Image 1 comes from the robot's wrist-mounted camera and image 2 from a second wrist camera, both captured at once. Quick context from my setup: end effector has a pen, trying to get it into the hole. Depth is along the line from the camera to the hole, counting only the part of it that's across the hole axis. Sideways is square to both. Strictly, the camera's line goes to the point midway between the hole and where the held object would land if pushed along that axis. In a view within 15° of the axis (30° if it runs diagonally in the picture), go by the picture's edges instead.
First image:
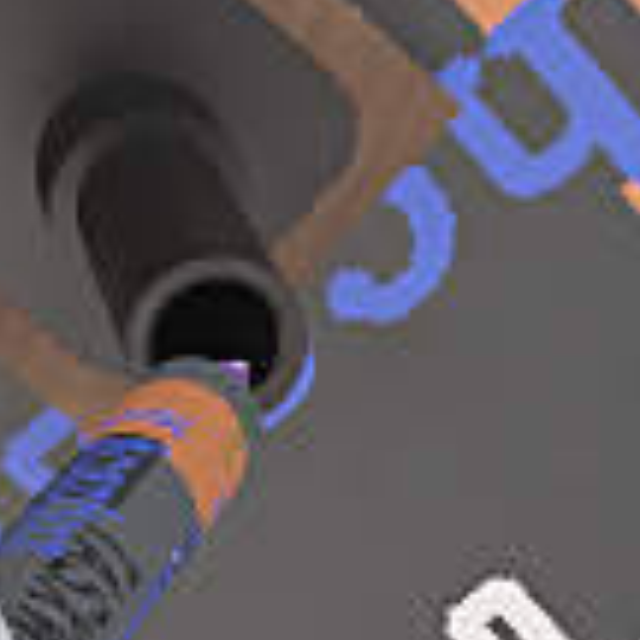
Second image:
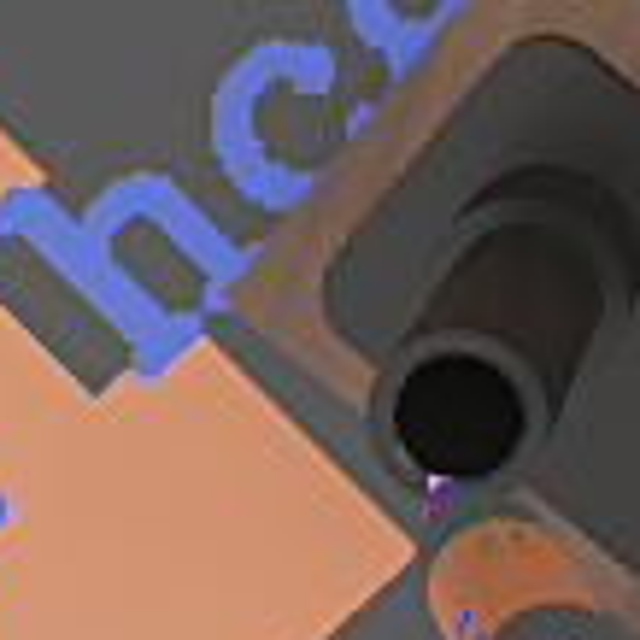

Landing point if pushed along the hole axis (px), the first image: [218, 324]
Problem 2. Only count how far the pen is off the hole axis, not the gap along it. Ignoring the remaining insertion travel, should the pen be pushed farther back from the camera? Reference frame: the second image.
No.
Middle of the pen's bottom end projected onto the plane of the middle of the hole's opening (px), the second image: [457, 441]
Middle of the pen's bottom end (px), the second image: [435, 481]
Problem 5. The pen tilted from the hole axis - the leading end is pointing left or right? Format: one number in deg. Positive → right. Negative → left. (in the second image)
-17
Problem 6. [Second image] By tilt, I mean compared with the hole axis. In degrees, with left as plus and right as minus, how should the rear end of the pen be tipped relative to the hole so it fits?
+17°
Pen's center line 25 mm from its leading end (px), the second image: [520, 620]
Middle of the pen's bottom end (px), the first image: [239, 367]
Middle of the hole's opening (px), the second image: [457, 420]
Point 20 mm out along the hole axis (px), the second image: [408, 507]
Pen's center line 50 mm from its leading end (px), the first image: [39, 619]
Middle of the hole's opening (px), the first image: [217, 345]
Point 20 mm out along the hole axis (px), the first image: [263, 441]
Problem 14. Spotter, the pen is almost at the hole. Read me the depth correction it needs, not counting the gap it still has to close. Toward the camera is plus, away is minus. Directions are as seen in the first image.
-1.2 mm
